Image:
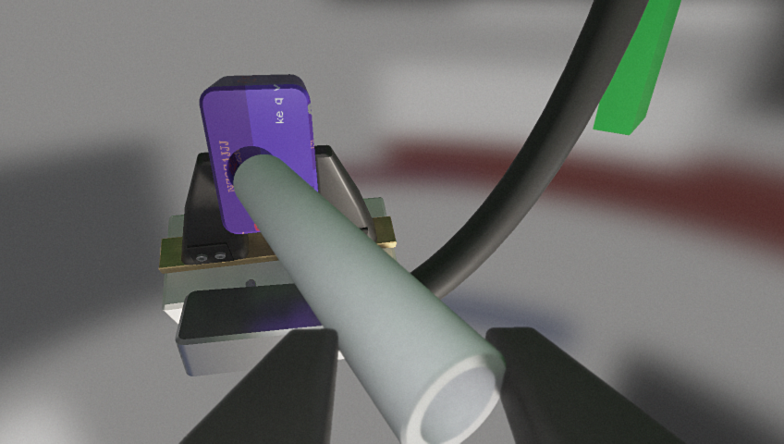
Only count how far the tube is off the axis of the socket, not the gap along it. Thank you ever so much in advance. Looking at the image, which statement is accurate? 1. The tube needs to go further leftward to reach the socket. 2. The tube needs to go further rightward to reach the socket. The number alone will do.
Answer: 1
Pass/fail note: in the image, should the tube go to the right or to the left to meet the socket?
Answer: To the left
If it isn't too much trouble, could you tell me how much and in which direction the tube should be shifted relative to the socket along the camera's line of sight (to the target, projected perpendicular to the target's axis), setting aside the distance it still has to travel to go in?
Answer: 5.3 mm away from the camera
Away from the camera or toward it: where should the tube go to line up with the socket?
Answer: Away from it
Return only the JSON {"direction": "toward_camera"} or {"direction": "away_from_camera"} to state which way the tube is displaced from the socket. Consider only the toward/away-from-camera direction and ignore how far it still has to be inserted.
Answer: {"direction": "toward_camera"}
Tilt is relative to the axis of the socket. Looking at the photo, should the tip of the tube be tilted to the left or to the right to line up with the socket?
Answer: To the right.
